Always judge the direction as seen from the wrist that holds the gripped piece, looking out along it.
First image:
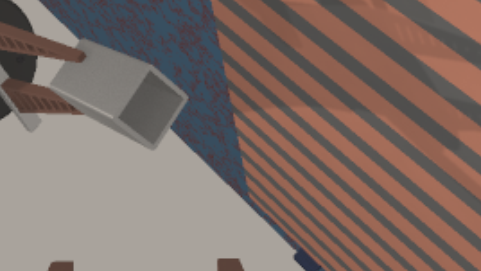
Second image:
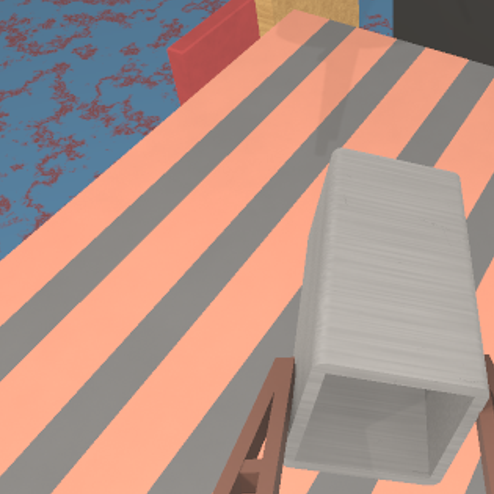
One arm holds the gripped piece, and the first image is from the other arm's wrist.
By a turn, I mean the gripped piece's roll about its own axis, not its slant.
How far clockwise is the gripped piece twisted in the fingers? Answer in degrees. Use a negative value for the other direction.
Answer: 15.6
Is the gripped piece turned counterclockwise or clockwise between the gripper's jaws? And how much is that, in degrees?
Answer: clockwise, 15.6 degrees
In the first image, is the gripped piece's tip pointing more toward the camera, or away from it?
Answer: toward
